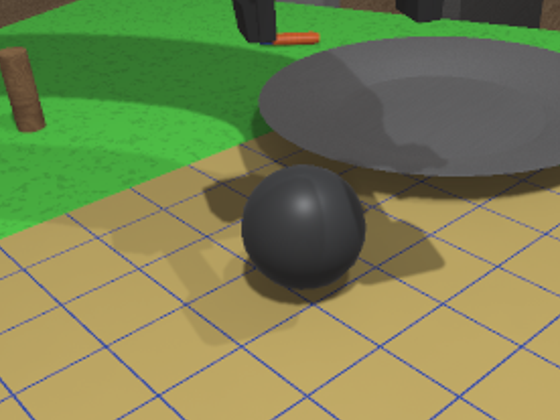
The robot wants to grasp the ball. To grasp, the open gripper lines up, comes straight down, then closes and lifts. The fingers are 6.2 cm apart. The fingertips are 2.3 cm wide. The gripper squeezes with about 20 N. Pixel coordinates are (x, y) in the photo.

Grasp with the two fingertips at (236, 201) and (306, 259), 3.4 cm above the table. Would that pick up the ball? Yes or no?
Yes
